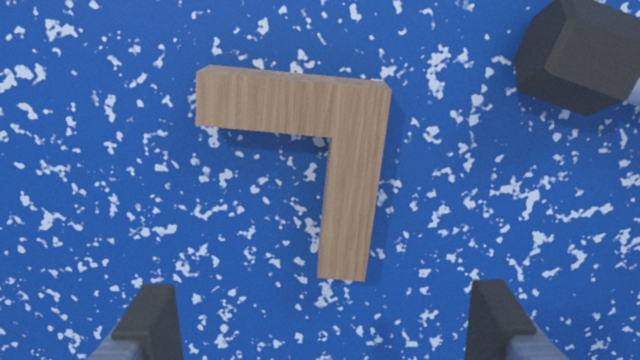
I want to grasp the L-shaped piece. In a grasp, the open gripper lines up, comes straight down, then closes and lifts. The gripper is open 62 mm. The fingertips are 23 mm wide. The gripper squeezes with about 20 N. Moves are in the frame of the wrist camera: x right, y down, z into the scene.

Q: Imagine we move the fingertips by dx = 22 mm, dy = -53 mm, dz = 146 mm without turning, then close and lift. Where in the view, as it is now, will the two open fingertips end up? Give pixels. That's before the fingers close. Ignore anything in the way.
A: [304, 141] and [426, 140]

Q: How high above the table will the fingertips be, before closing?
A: 18 mm

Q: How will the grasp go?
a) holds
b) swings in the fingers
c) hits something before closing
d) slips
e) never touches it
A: c
